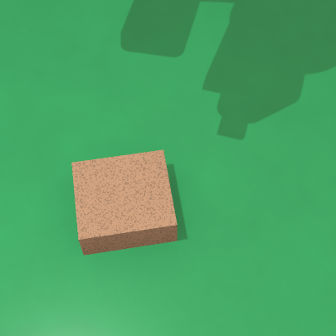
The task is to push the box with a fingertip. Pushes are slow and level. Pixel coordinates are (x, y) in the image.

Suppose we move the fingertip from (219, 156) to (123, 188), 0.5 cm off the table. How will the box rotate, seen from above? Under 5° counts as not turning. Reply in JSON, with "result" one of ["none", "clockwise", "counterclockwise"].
{"result": "counterclockwise"}

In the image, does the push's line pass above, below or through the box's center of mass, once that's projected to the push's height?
Above it

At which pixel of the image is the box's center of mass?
(124, 201)

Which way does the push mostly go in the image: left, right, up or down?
left
